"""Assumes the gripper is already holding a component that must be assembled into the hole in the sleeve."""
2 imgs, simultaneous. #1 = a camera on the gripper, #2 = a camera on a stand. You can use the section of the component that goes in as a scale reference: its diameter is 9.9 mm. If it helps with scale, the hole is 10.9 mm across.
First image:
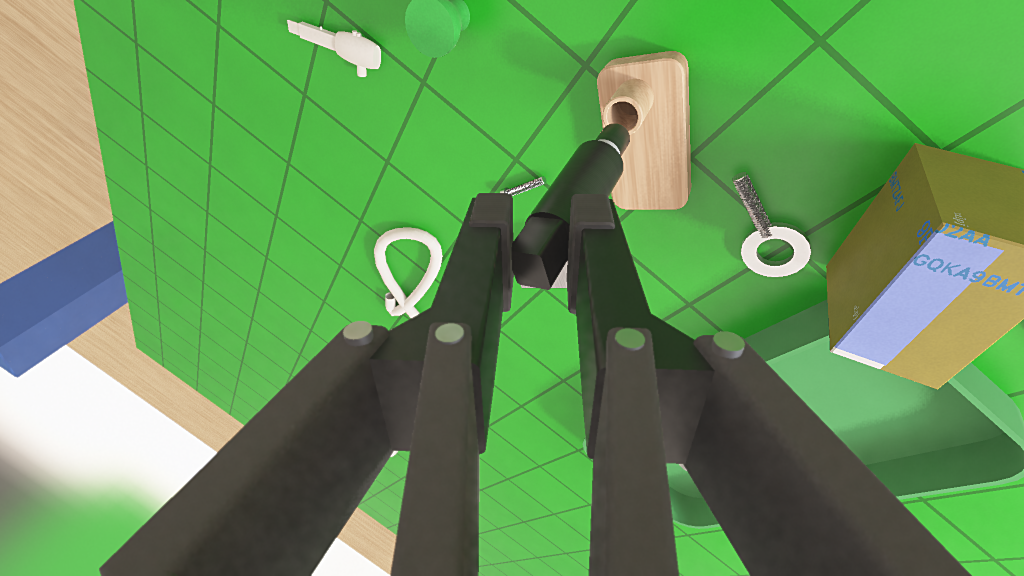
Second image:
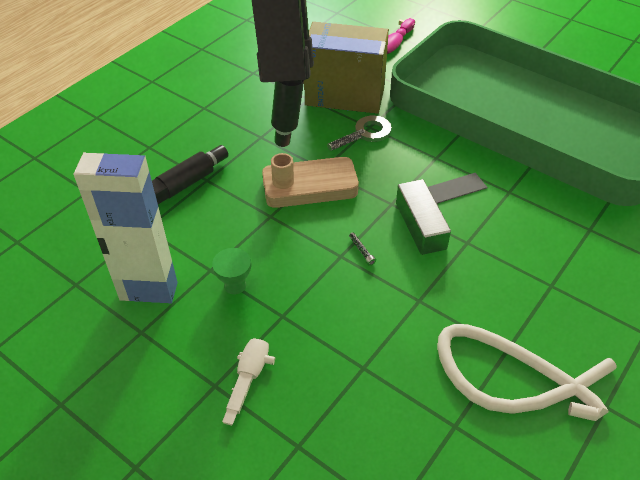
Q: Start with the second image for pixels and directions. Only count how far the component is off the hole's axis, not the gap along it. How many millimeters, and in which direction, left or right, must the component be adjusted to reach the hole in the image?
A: 0.9 mm, left

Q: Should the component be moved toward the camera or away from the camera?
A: toward the camera

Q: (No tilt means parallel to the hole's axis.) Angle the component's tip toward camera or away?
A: toward

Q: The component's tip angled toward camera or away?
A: away

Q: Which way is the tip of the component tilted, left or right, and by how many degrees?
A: Left, 7 degrees
